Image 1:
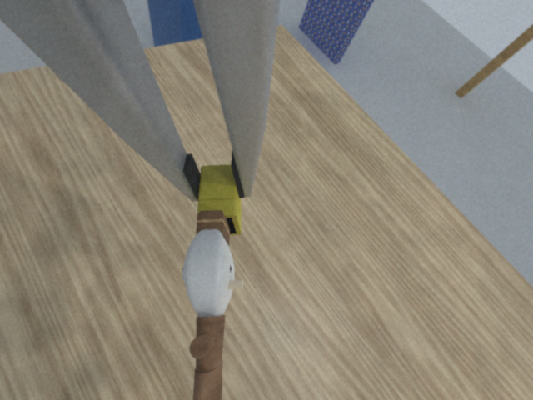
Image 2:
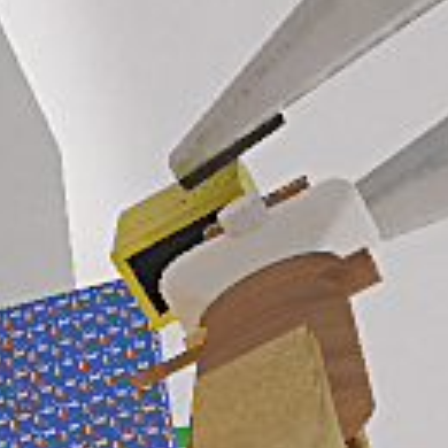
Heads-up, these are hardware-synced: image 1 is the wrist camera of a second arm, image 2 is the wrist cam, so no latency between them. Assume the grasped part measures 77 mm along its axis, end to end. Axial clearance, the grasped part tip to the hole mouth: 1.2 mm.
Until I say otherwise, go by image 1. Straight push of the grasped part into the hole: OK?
No. Swing the grasped part's tail end 2° to the near side, pivoting on its leading end. Shift the grasped part 2.5 mm right and 12.8 mm to the far side. Then slide it straight in.
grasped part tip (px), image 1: (215, 217)
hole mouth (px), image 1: (221, 226)
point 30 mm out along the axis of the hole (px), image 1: (218, 303)
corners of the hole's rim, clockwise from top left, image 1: (202, 218), (231, 217), (236, 233), (212, 234)
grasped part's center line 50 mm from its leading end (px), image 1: (209, 378)
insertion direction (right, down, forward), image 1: [-0.05, -0.90, 0.44]
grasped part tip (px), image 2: (267, 221)
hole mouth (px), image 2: (195, 258)
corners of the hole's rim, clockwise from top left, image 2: (124, 259), (234, 199), (267, 258), (159, 316)
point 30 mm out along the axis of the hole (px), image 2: (195, 325)
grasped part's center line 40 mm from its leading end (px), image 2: (271, 314)
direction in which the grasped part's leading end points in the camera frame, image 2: [0.03, -0.45, 0.89]
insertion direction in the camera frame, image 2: [0.00, -0.43, 0.90]
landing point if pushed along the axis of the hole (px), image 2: (266, 219)
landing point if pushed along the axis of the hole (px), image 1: (215, 214)
